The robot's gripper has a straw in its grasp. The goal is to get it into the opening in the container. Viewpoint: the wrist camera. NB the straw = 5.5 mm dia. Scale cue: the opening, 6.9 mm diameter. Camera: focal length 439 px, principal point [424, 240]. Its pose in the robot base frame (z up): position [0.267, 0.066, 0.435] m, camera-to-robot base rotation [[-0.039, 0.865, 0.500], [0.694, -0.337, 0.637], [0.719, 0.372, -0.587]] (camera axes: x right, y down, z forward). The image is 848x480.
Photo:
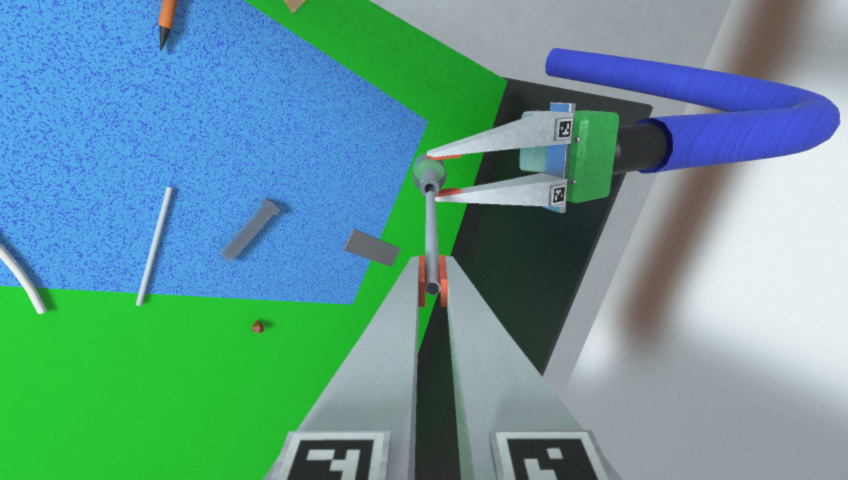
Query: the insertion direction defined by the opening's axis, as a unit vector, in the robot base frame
[0.17, 0.72, -0.68]
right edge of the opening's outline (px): [435, 188]
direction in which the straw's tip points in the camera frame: [0.01, -0.36, 0.93]
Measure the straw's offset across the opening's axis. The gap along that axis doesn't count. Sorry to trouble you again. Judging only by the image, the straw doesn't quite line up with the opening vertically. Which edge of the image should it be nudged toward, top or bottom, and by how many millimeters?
Top, 4.2 mm
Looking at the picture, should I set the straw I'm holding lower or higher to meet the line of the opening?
higher
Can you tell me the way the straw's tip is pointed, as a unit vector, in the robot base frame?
[0.16, 0.72, -0.68]
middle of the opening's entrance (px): [429, 188]
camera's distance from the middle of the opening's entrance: 27.6 cm
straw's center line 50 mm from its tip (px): [431, 220]
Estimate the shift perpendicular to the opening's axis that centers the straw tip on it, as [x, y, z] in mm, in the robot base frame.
[-4.1, 0.2, -0.9]
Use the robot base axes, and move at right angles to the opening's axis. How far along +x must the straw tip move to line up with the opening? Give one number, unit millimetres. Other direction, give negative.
-4.1
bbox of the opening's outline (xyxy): [424, 183, 435, 194]
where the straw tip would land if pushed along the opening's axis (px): [430, 195]
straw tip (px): [430, 195]
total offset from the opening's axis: 4.2 mm
